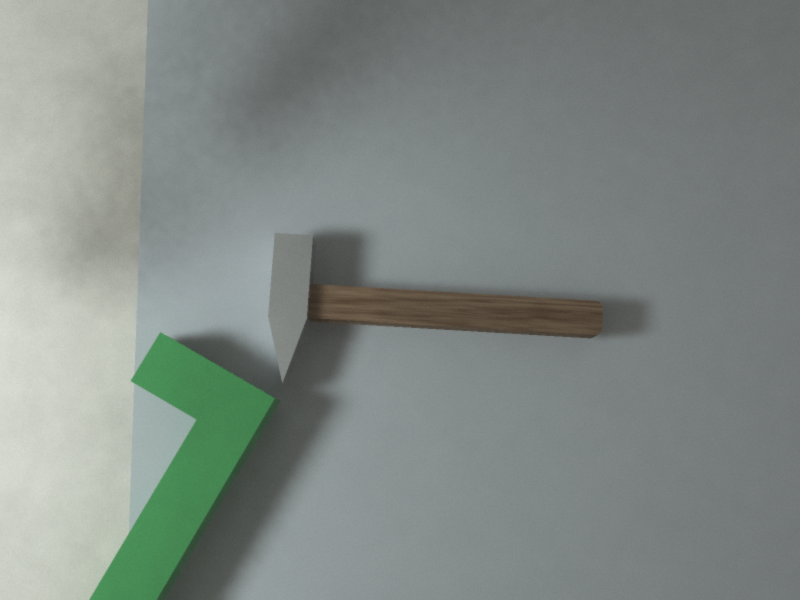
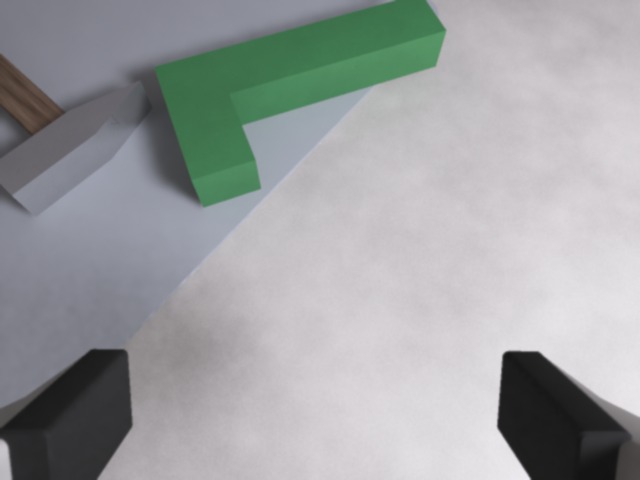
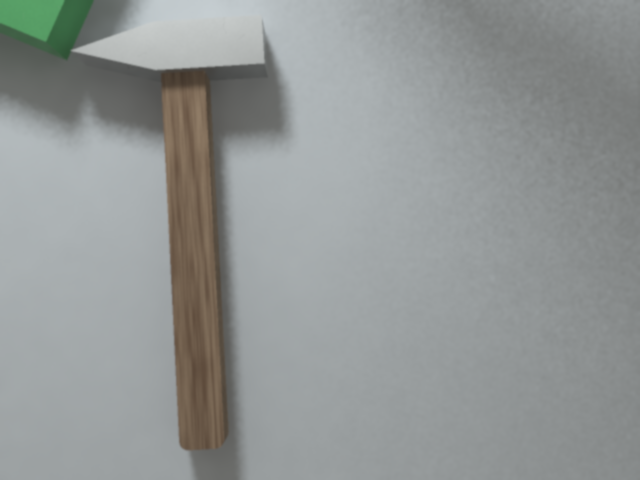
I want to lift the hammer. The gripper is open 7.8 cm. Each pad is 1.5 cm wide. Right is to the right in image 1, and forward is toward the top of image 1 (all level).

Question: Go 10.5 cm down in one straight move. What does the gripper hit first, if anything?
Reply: The table
